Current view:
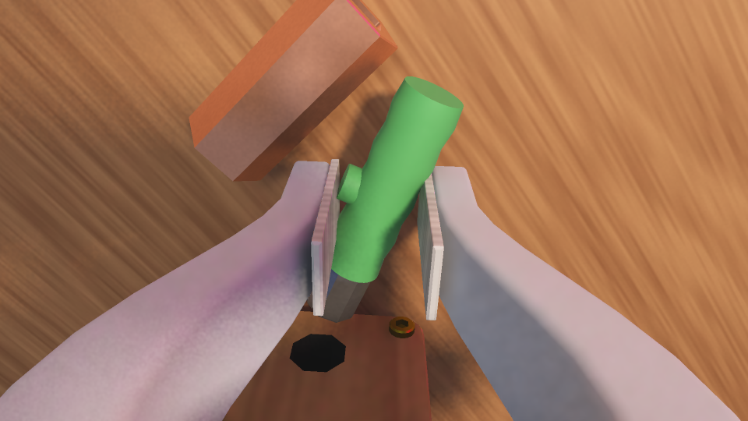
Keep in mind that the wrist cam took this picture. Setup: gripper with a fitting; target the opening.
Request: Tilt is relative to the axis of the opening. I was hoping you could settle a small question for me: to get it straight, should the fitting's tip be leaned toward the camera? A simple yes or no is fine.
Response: Yes
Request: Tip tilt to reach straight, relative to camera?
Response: 3° toward the camera.
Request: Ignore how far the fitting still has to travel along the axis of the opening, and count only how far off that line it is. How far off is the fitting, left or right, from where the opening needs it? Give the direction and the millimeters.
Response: 2.5 mm right
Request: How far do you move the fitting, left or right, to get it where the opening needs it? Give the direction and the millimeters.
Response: 2.5 mm left
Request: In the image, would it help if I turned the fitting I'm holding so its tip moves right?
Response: Yes
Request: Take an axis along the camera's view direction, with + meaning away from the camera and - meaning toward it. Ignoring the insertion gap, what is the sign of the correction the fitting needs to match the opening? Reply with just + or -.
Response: -
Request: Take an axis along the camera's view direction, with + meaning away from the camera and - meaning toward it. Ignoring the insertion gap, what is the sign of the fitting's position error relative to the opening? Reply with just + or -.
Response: +
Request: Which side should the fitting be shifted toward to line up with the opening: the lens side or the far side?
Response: the lens side
